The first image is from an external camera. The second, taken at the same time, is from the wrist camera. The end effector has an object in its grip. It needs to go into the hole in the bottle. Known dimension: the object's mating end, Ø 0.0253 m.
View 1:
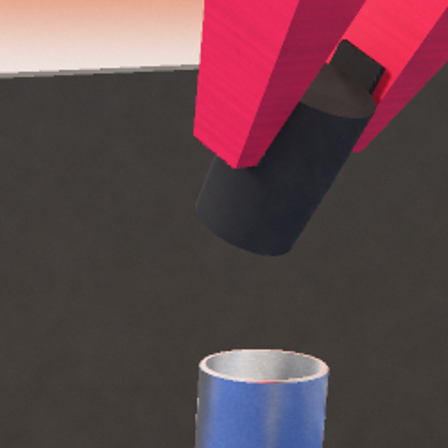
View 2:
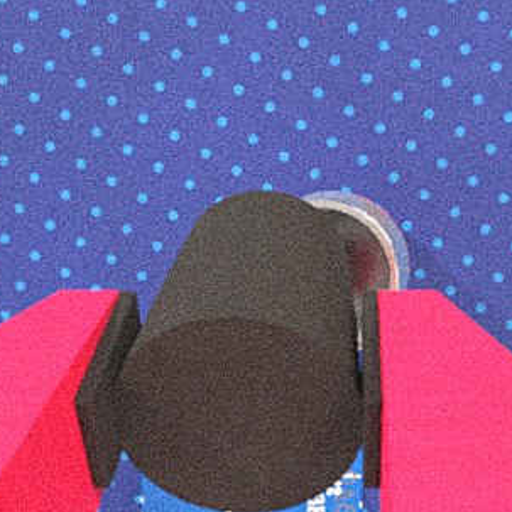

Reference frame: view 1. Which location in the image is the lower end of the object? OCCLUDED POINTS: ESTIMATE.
(243, 225)
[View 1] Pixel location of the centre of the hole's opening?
(263, 364)
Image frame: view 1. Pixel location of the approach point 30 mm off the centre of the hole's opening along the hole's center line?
(273, 229)
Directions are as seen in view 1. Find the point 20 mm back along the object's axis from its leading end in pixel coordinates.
(284, 144)
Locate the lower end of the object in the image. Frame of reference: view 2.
(266, 265)
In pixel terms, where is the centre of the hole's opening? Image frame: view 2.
(318, 281)
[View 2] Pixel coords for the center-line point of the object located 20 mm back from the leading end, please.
(252, 347)
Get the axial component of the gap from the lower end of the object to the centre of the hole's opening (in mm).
31.0 mm
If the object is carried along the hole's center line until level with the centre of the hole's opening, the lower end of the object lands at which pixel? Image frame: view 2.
(290, 257)
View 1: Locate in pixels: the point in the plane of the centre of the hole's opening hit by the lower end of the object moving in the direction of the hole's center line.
(235, 365)
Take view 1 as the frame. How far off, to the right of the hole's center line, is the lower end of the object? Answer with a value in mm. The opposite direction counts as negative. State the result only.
-6.3
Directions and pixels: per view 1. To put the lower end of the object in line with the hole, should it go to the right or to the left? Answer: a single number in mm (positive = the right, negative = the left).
6.3
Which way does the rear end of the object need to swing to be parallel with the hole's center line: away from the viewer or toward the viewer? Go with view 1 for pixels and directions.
away
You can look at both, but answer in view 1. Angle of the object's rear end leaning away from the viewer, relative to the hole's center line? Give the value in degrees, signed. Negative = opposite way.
-15
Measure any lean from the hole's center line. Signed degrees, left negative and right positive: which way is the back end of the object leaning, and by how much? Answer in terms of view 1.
+22°
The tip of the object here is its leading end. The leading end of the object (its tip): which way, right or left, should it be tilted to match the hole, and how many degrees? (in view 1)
Right, 22°
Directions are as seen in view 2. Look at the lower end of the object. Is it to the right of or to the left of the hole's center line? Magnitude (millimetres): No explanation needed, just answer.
left, 4.8 mm
